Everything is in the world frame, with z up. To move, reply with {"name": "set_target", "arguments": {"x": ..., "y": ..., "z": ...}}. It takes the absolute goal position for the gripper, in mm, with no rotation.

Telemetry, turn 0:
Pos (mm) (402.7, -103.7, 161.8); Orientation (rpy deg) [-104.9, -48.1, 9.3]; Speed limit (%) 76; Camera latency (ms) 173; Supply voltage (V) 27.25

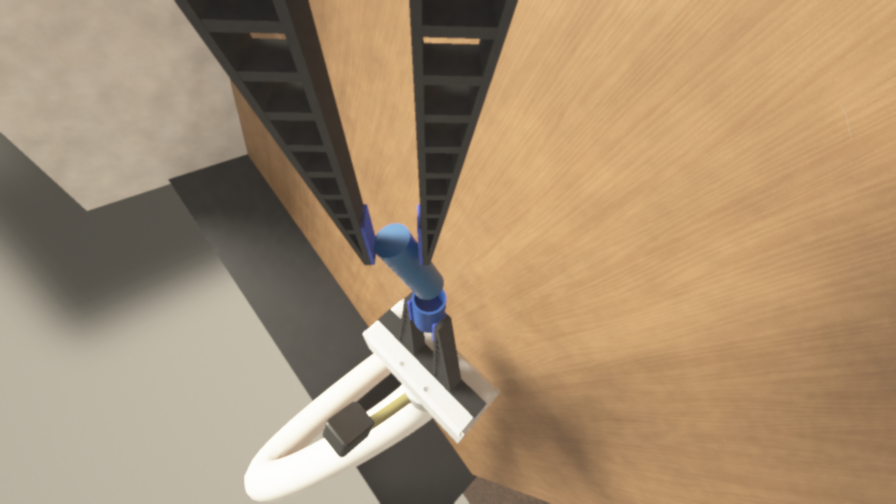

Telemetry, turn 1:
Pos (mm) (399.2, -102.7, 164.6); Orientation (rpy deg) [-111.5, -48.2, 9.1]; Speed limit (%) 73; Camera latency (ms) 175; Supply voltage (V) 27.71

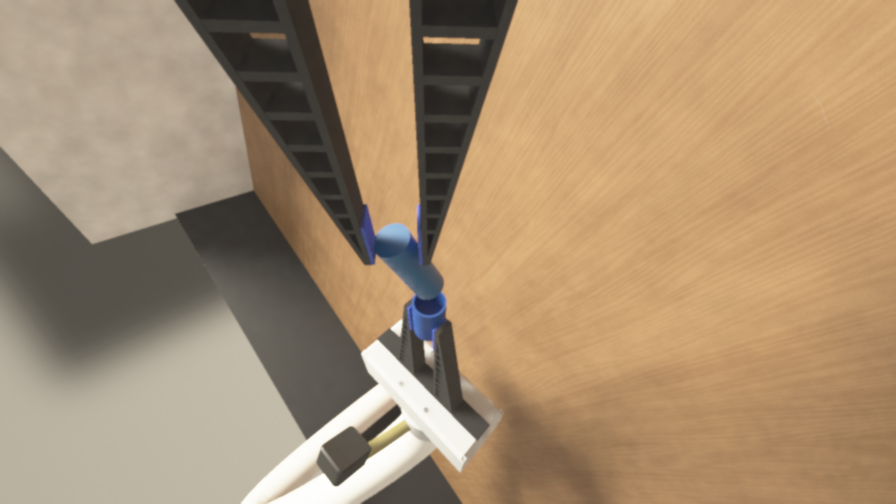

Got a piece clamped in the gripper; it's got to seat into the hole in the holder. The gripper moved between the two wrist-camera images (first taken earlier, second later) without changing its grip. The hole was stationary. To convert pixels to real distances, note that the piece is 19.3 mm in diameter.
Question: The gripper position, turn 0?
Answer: (402.7, -103.7, 161.8)
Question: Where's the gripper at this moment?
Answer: (399.2, -102.7, 164.6)
